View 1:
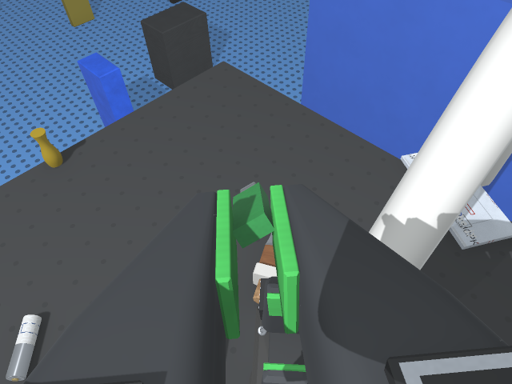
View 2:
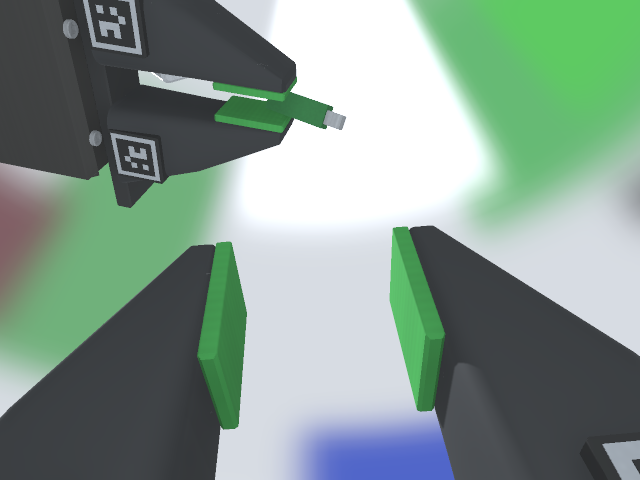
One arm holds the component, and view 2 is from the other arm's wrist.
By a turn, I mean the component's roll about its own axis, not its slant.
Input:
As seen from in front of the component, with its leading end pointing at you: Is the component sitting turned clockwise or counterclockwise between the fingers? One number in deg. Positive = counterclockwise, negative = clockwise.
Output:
-26.2
